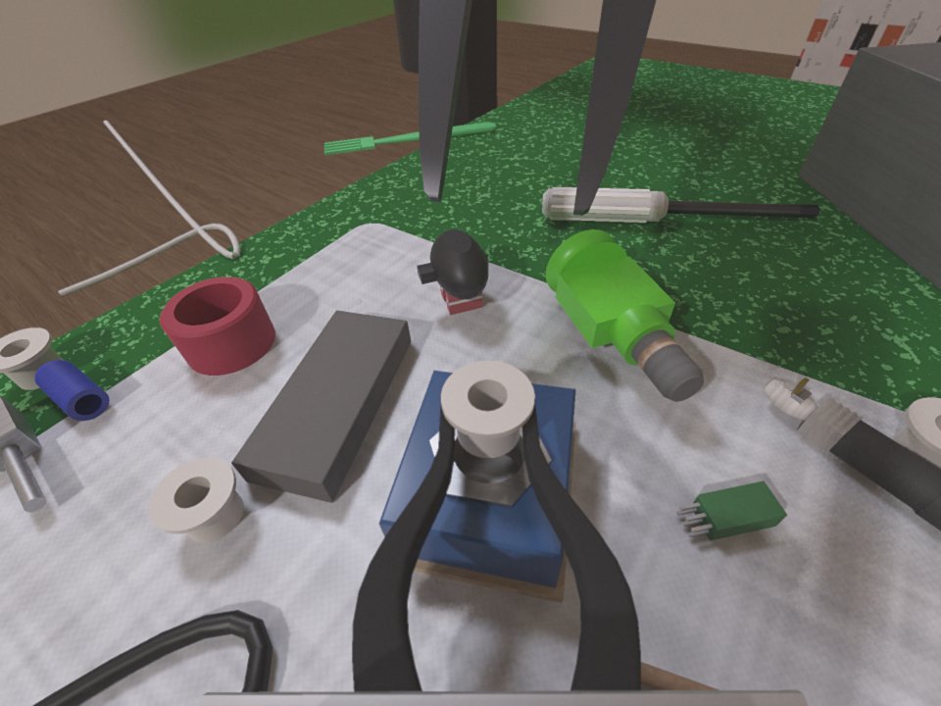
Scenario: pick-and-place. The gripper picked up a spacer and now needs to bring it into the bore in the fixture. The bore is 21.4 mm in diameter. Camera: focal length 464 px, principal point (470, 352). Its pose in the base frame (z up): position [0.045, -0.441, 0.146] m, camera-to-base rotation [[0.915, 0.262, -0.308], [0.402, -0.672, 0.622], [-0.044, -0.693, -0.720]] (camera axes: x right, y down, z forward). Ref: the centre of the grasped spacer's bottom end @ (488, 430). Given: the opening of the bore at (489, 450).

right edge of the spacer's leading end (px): (520, 429)
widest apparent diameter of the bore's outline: 73 px
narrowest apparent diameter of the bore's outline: 63 px
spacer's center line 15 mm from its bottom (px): (487, 398)
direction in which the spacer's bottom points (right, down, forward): [0.04, 0.69, 0.72]
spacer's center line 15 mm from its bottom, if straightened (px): (487, 398)
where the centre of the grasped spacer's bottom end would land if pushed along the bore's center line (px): (488, 440)
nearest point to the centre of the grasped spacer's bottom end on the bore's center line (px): (488, 439)
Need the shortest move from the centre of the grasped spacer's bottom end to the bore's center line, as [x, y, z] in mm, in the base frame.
[1.3, -2.9, 0.0]
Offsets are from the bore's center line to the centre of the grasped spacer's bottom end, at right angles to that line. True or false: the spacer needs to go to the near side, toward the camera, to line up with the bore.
True
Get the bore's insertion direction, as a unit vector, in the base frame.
[0.00, 0.00, -1.00]
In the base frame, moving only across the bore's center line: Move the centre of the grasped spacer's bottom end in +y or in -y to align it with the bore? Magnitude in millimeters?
-y, 2.9 mm
